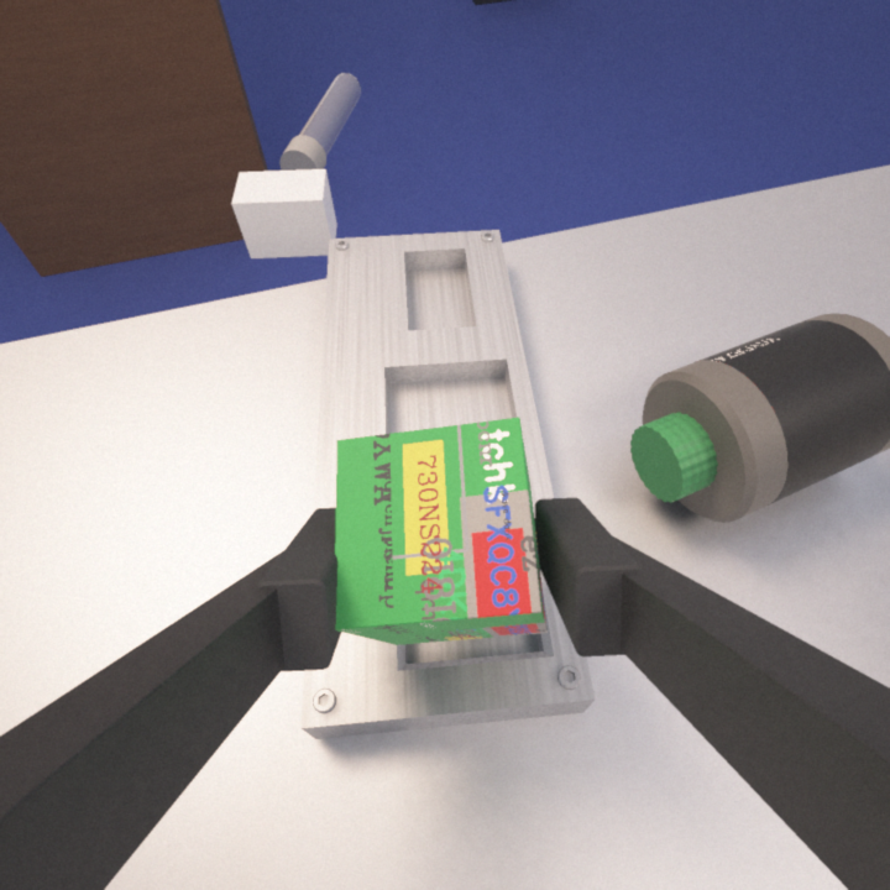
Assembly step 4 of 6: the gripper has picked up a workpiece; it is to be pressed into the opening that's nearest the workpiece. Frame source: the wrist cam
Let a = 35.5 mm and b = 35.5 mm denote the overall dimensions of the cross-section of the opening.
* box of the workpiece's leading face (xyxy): [393, 486, 547, 645]
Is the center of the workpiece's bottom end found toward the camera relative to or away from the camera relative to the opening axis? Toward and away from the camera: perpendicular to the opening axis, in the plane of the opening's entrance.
toward
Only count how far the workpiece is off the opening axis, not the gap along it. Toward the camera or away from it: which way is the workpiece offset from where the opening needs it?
Toward
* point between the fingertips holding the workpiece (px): x=449, y=534
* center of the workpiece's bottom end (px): x=465, y=563
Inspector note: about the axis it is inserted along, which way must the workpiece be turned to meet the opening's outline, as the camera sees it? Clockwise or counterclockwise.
counterclockwise
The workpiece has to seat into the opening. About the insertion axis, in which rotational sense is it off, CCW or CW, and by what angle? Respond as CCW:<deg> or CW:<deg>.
CW:2
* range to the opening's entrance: 16.2 cm
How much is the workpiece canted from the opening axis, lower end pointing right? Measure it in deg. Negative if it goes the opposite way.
9
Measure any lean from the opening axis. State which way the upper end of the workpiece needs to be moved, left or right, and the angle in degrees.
Right, 9 degrees
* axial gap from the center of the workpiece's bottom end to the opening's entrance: 22.1 mm
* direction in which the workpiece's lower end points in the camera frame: [0.16, 0.36, 0.92]
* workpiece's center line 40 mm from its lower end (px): x=430, y=518
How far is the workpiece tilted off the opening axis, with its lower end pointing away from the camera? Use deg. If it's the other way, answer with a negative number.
13
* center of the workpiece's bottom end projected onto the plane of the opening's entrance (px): x=465, y=596
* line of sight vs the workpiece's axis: 14°
